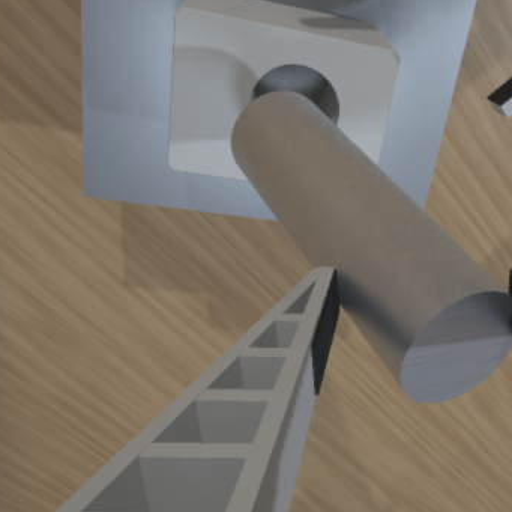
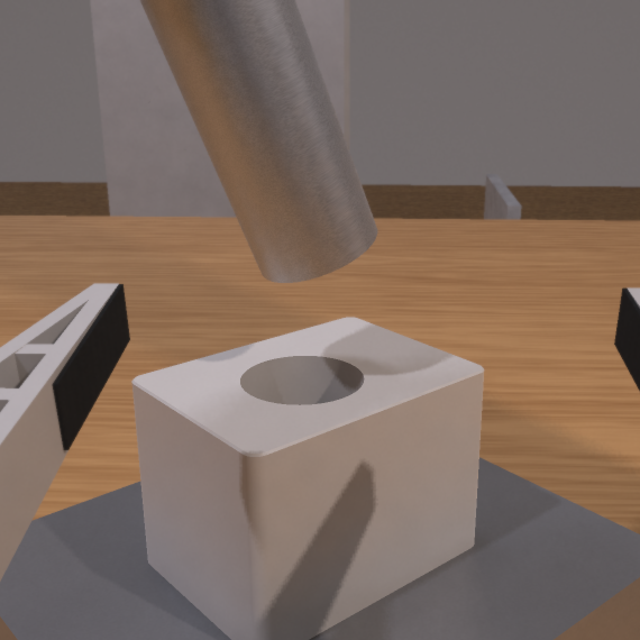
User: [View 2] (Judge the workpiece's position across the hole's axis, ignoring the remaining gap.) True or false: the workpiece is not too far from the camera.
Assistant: False

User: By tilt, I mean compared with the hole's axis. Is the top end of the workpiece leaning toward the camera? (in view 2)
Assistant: Yes

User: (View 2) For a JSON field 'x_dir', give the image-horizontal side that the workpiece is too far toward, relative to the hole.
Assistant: right

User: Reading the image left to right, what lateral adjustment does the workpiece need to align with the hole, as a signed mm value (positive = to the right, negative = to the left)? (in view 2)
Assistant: -4 mm

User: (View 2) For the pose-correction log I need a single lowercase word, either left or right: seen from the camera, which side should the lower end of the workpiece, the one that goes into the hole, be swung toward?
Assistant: left
